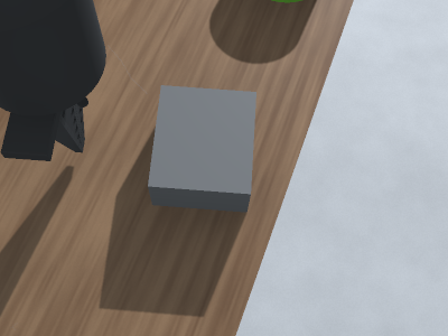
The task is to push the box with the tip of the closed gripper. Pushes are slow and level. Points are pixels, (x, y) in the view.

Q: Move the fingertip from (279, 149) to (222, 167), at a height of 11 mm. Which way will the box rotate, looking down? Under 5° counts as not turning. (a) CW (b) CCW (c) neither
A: a
